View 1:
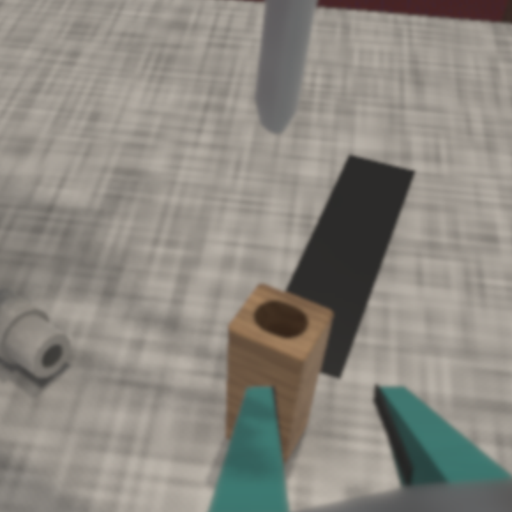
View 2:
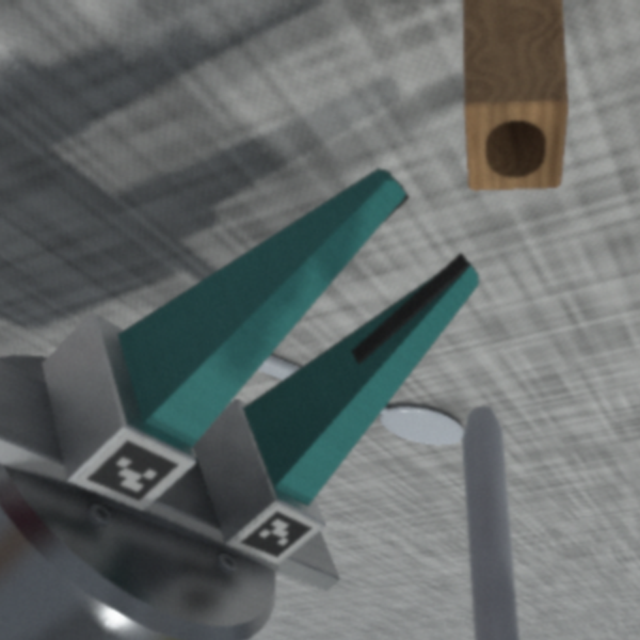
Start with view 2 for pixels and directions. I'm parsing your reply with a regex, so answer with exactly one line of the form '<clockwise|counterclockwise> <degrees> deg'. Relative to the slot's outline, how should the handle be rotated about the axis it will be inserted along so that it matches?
counterclockwise 25 deg
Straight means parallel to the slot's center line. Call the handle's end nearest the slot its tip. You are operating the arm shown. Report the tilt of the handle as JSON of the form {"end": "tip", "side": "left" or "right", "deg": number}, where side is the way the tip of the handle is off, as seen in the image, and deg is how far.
{"end": "tip", "side": "left", "deg": 3}
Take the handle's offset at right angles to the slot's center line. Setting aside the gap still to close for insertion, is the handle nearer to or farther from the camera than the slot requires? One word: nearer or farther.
nearer
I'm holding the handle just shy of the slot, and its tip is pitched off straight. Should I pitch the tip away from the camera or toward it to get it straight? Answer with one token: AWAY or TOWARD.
AWAY
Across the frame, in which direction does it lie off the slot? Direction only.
left
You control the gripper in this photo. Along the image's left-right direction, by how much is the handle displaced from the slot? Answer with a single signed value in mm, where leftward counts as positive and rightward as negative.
+7 mm
